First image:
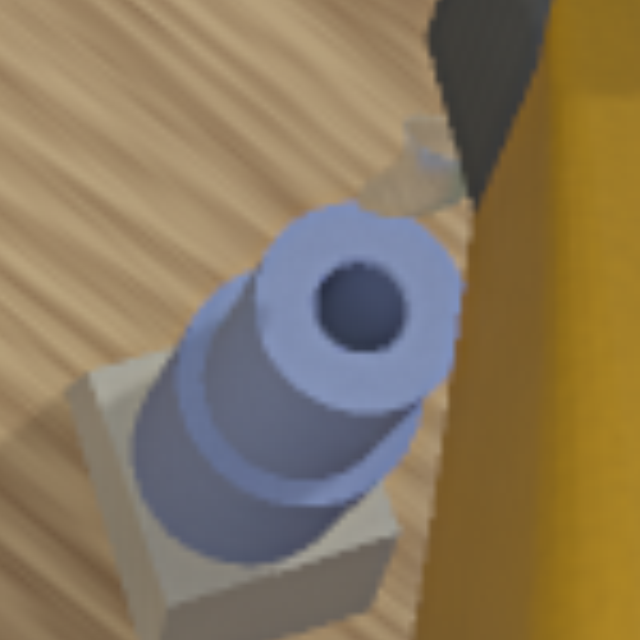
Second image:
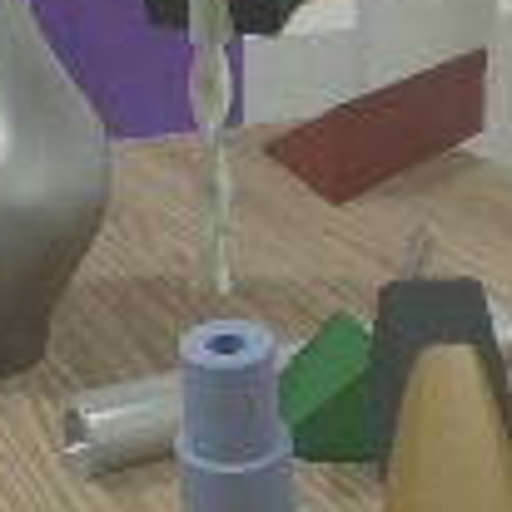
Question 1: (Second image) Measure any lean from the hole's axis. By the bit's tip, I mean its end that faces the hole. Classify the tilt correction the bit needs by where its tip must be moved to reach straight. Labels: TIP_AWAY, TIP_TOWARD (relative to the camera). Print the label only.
TIP_AWAY

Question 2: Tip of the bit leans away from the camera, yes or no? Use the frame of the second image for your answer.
No

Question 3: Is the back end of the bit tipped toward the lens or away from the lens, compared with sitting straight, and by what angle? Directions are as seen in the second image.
Away from the lens, 7°

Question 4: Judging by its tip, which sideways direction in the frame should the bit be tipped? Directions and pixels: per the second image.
Right

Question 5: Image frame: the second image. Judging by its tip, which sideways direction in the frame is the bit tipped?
Left

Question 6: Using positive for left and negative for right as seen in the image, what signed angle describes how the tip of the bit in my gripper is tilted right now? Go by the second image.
4°

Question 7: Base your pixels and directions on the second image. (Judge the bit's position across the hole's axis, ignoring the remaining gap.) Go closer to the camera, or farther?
Farther.

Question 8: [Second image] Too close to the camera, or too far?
Too close.

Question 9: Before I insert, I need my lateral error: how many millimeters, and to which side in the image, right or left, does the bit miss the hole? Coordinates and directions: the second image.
2.1 mm, left

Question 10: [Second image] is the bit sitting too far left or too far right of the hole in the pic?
too far left
